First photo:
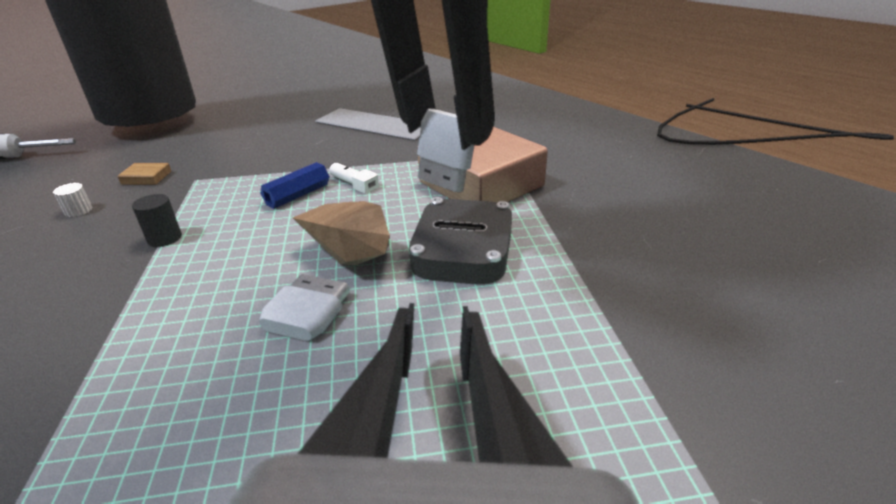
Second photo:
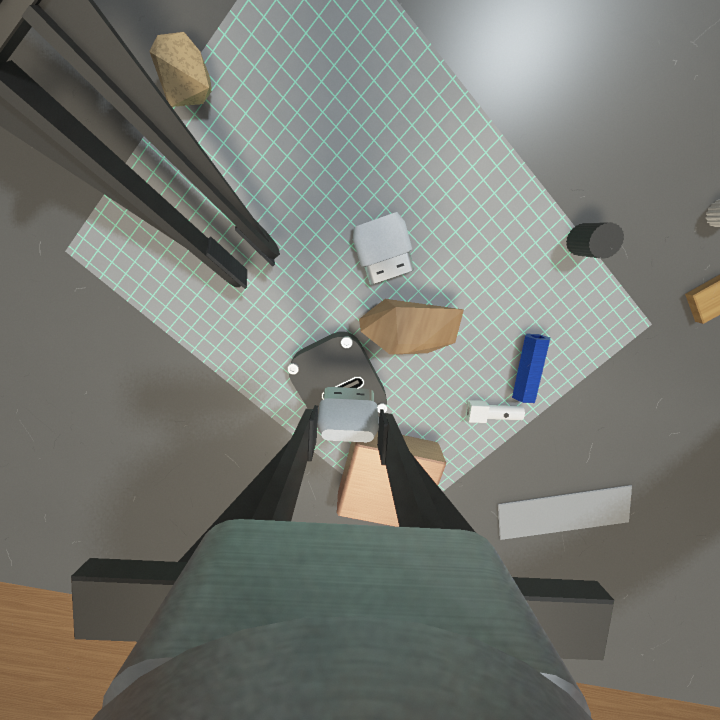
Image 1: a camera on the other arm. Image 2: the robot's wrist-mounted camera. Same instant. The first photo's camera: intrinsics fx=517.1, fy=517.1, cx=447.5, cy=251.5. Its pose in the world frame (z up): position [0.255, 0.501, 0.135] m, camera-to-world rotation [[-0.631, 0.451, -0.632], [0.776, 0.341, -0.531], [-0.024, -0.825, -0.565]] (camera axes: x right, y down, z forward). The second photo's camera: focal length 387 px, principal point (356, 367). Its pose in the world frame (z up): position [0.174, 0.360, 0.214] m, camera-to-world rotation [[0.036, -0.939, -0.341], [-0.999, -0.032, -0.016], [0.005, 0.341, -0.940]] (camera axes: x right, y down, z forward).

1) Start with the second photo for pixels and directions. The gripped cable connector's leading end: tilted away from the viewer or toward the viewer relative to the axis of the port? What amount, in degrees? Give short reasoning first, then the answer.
Leading end at (349, 392)
30 mm back along its center line: (347, 433)
If it were straight, that would be at (348, 418)
The difference has a component of 15.9 px away from the viewer
At about 1.93 px/mm, that's 15.9 / 1.93 = 8.2 mm
Its back end leans asin(8.2 / 30) = 16° that way, so its leading end points toward the viewer
Answer: toward, 16°
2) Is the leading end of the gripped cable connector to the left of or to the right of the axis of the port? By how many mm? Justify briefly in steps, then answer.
Leading end at (349, 392), port at (342, 389)
Gap along the axis ≈ 25.8 mm
Pushed straight in, it lands at (349, 374)
Its miss has a component of 6.1 px to the right
Scale that way ≈ 1.68 px/mm
Offset = 6.1 / 1.68 = 3.6 mm
Answer: right, 3.6 mm
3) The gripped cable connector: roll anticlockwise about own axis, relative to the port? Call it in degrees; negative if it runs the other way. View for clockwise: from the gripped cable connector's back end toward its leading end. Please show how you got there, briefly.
Across its leading end, its midline runs from (324, 390) to (373, 393)
Matched to the port, that would run from (327, 400) to (371, 383)
So it's rolled about 31° clockwise
Answer: -31
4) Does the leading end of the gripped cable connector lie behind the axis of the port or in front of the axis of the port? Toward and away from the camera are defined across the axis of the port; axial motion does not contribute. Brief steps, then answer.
The second photo: leading end at (349, 392), port at (342, 389)
The first photo: leading end at (439, 184), port at (459, 225)
Let g be the gap along the axis, d the offset away from the second photo's camera, and s the offset to the right in the second photo
s ≈ 3.6 mm
In the second photo it looks 1.2 mm out along the axis: 0.39 g + 0.92 d - 0.02 s = 1.2
In the first photo it looks 19.3 mm out along the axis: 0.85 g + 0.4 d + 0.33 s = 19.3
Solving: g = 25.8 mm, d = -9.6 mm
Answer: in front
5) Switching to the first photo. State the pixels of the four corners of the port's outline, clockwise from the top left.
(435, 220), (486, 224), (485, 231), (432, 227)
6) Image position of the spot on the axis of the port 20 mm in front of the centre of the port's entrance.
(459, 190)
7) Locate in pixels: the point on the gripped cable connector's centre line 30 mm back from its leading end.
(449, 118)
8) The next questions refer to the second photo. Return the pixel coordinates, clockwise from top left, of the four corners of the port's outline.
(321, 394), (359, 375), (364, 384), (326, 402)
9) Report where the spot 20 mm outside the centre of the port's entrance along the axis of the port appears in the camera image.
(341, 403)
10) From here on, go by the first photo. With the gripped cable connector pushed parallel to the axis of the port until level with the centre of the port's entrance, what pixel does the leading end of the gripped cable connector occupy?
(441, 231)
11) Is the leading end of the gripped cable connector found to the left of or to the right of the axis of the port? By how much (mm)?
left, 9.0 mm
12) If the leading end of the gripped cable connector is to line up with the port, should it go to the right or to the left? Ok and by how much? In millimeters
right, 9.0 mm
